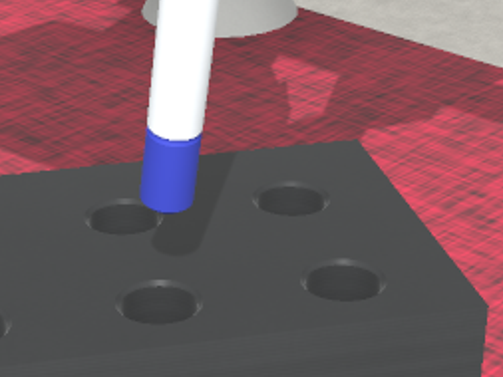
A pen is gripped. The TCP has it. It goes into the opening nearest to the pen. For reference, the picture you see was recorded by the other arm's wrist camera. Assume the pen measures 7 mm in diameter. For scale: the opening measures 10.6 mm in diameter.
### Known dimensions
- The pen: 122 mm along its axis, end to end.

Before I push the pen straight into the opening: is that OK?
No. Swing the pen's top 6° left and 9° away from the camera, pivoting on its leading end. Then guide it straight in.

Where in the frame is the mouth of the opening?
[159, 301]

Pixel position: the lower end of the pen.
[165, 202]

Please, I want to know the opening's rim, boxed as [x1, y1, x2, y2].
[119, 282, 198, 321]

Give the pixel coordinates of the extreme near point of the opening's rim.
[159, 321]

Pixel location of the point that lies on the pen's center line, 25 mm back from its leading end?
[185, 35]

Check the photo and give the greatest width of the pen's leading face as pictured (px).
38 px

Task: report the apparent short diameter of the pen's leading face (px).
22 px

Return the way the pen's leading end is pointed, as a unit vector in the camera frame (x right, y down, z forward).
[-0.10, 0.77, 0.62]

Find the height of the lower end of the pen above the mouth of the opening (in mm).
14.3 mm

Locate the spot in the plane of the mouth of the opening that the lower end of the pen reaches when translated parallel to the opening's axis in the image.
[167, 297]

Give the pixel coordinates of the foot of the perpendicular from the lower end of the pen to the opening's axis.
[157, 206]
